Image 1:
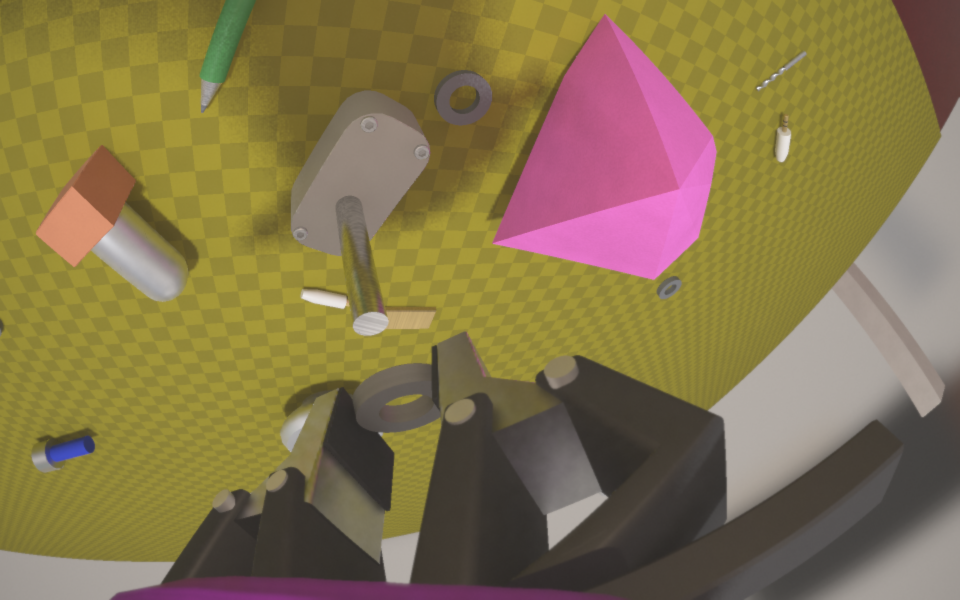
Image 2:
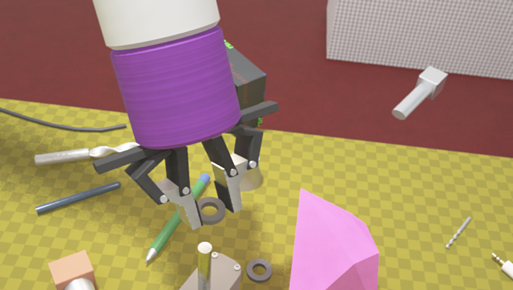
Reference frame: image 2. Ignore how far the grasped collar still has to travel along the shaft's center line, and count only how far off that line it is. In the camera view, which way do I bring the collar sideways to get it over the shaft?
To the left

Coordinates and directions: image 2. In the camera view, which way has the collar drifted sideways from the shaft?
To the right

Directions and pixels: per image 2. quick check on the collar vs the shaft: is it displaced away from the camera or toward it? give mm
away from the camera, 9 mm

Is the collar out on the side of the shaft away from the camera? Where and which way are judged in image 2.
Yes

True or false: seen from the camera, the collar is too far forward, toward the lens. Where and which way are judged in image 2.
False
